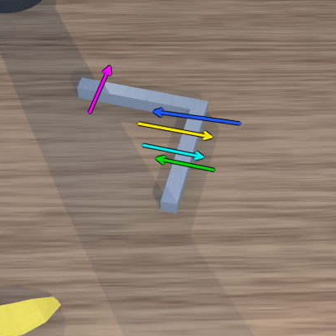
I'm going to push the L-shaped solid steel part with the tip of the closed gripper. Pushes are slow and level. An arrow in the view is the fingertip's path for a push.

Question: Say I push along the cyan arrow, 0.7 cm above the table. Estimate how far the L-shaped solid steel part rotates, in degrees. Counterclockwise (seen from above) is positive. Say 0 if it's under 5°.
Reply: 13
